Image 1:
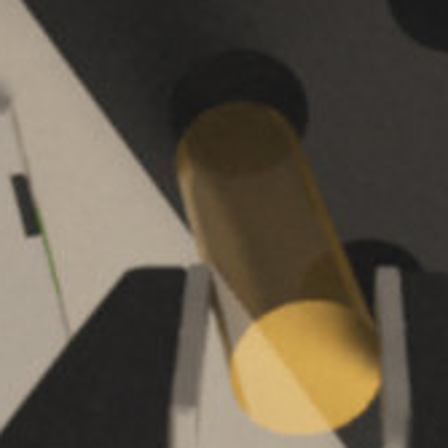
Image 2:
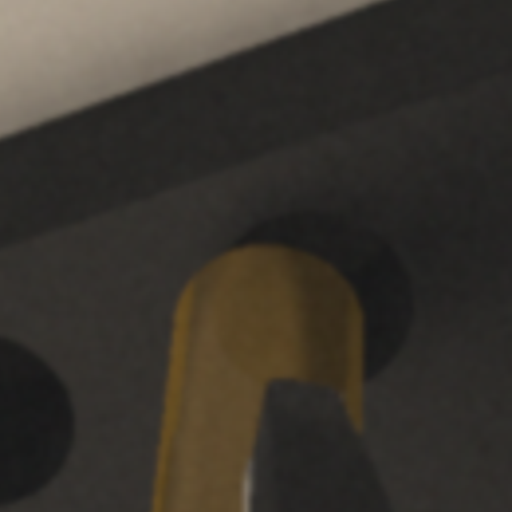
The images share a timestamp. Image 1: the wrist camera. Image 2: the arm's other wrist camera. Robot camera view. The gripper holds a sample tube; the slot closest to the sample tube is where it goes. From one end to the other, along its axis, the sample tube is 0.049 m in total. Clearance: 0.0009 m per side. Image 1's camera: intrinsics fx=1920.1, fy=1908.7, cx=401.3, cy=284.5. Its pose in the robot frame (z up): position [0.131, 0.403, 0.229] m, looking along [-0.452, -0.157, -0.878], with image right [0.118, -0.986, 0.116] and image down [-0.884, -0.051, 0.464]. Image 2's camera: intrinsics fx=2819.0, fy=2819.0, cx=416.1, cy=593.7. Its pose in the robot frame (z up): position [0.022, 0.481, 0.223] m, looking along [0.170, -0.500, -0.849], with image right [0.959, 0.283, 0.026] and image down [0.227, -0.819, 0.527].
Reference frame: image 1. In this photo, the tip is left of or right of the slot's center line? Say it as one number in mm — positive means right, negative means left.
-0.7
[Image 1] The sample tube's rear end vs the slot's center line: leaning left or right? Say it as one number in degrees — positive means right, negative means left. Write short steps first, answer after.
Tip at x=237, y=156
30 mm back along its center line: x=277, y=276
If it were straight, that would be at x=250, y=277
The difference has a component of 26.9 px right
At about 10.02 px/mm, that's 26.9 / 10.02 = 2.7 mm
Its rear end leans asin(2.7 / 30) = 5° that way, so its tip points left
Final answer: +5
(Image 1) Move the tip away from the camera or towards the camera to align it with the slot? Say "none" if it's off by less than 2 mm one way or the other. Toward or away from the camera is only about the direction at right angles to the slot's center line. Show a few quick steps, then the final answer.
Image 1: tip at x=237, y=156, slot at x=239, y=113
Image 2: tip at x=269, y=320, slot at x=311, y=305
Let g be the gap along the axis, d the offset away from image 1's camera, and s the offset to the right in image 1
s ≈ -0.7 mm
In image 1 it looks 4.8 mm out along the axis: 0.39 g + 0.92 d = 4.8
In image 2 it looks 1.2 mm out along the axis: 0.44 g - 0.07 d + 0.9 s = 1.2
Solving: g = 4.7 mm, d = 3.2 mm
Final answer: Towards
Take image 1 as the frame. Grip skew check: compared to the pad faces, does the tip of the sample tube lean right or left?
Left
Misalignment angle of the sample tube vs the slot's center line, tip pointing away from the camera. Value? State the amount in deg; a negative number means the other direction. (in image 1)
-1
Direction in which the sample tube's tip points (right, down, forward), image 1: [-0.20, -0.46, 0.86]
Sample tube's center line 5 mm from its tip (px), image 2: x=267, y=355
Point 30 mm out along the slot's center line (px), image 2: x=309, y=496
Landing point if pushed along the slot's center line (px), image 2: x=271, y=293
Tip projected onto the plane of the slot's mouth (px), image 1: x=236, y=139
